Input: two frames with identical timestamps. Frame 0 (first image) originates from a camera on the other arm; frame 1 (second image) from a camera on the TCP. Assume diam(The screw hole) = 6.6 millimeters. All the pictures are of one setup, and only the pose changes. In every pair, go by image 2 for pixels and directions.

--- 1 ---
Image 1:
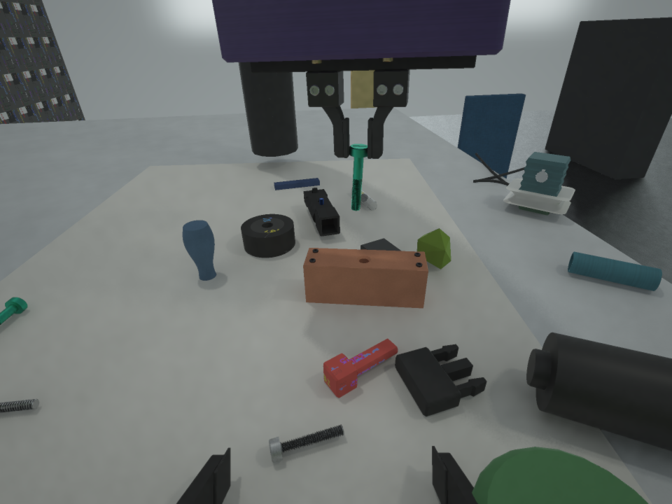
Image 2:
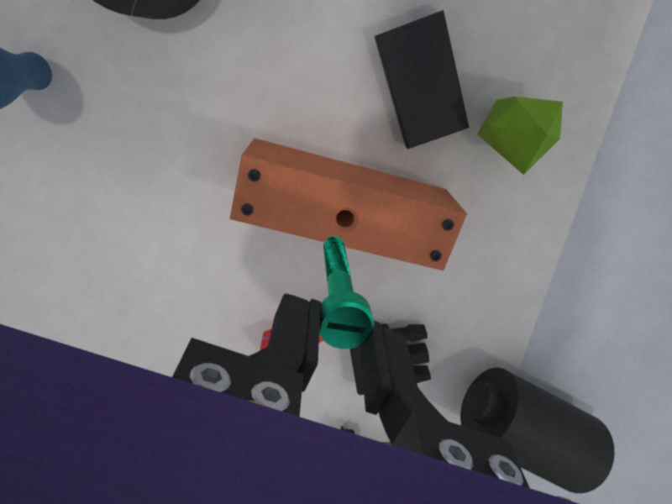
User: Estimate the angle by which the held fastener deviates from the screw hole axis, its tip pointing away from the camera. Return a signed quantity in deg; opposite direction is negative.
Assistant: -1

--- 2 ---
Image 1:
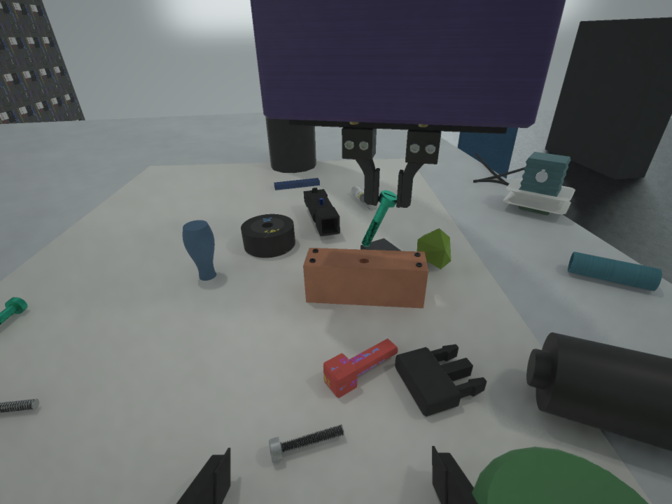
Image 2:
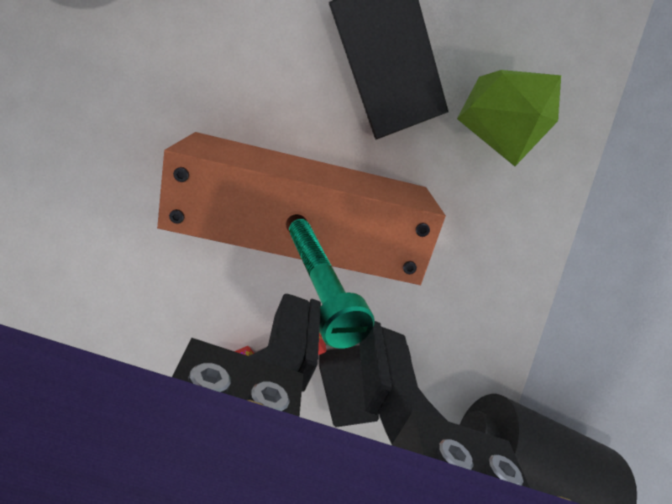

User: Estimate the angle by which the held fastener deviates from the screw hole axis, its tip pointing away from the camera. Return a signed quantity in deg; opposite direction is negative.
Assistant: -8

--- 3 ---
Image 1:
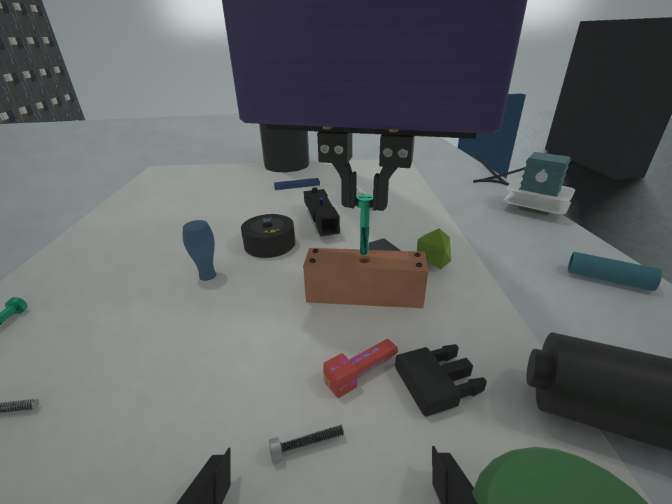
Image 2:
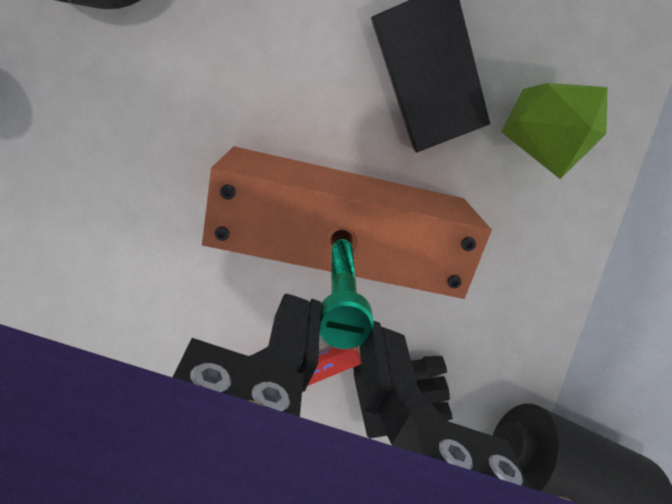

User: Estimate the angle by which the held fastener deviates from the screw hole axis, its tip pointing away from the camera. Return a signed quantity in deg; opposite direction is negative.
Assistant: 0

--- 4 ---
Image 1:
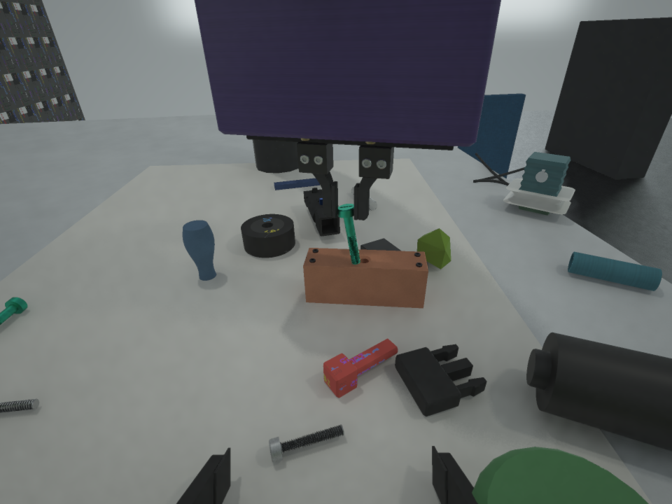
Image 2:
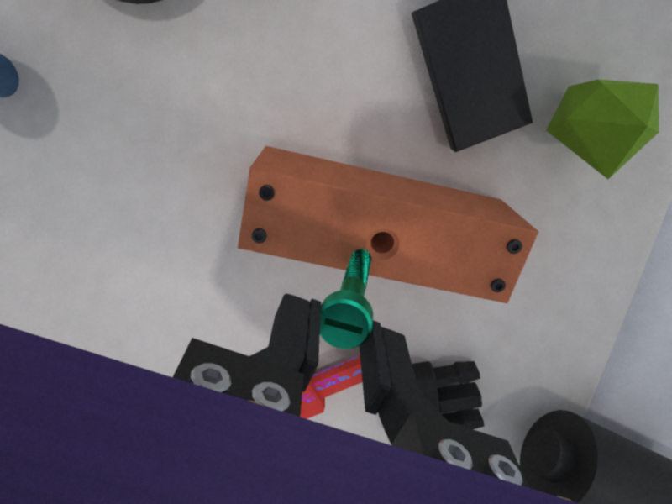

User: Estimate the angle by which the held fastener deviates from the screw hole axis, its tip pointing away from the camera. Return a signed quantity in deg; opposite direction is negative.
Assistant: 6

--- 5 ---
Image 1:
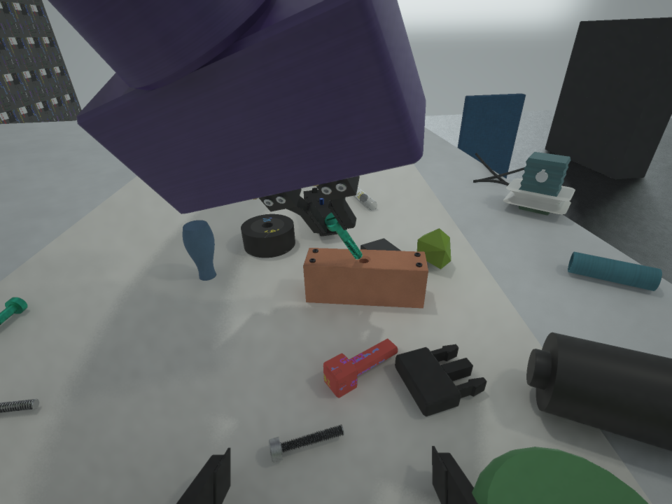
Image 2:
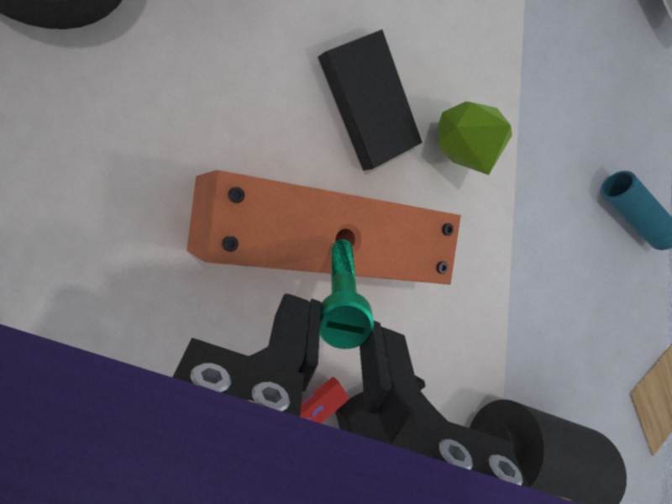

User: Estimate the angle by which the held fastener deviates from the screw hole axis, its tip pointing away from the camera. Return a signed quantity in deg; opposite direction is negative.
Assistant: 22

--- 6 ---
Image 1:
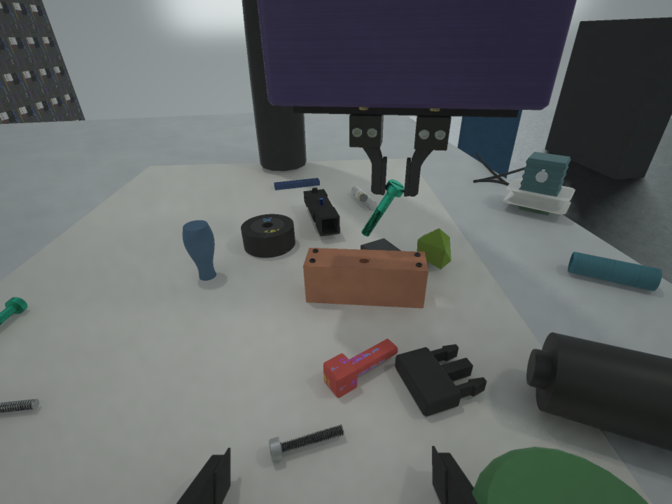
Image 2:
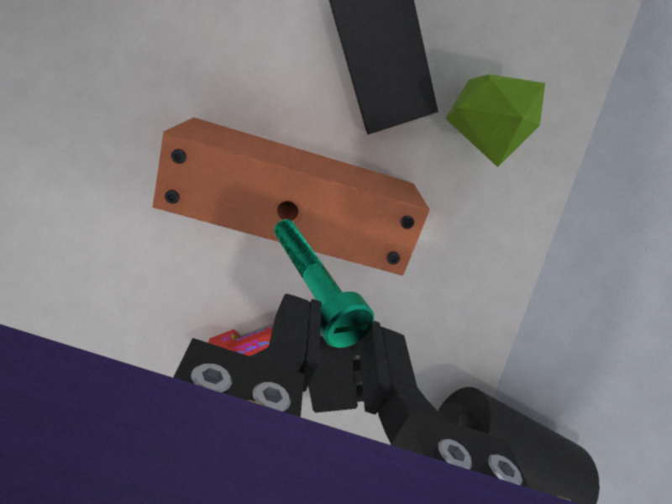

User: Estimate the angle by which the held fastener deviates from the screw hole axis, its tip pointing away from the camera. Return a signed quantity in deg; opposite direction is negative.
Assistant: -5
